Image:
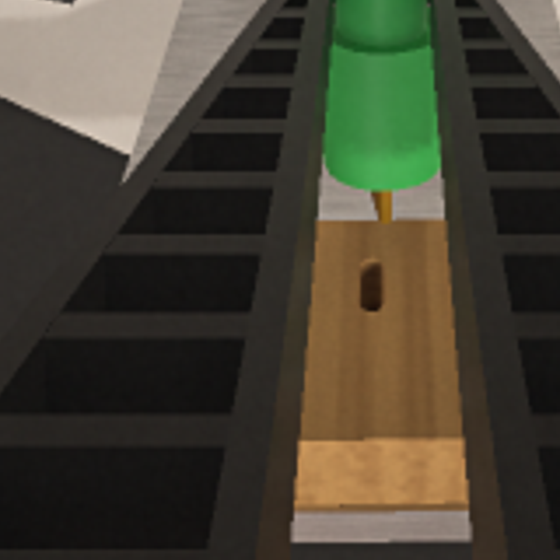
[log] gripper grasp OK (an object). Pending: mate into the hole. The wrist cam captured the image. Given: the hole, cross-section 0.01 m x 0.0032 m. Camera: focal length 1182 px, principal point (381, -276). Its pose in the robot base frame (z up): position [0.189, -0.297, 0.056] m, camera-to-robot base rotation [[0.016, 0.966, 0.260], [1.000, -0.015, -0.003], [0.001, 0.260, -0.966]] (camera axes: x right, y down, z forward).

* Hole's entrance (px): (372, 284)
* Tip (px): (381, 207)
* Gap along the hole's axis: 7 mm
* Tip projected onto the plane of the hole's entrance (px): (382, 245)
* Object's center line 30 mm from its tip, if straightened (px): (377, 25)
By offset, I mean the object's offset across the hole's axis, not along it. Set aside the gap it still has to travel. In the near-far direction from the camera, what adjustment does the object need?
Move it nearer the camera.
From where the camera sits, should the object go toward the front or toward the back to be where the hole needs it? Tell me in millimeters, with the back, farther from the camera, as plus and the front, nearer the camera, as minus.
-8 mm
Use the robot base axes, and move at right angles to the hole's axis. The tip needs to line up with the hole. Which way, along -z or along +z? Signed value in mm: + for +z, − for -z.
8
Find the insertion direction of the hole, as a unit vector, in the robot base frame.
[1.00, 0.00, 0.00]
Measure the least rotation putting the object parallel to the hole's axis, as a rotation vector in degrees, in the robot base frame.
[0, 5, 1]
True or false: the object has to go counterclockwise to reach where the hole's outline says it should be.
False.
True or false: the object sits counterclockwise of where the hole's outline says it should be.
True.
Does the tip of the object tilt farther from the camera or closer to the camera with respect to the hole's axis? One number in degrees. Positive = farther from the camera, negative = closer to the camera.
-5
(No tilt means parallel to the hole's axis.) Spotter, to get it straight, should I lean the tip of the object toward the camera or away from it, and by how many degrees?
Away from the camera, 5°
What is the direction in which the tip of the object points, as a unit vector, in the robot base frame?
[1.00, -0.02, 0.09]
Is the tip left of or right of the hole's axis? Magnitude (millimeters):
Right, 2 mm
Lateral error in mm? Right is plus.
2 mm
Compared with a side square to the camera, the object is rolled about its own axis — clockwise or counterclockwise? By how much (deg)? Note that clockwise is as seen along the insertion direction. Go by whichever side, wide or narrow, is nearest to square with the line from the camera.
Counterclockwise, 10°
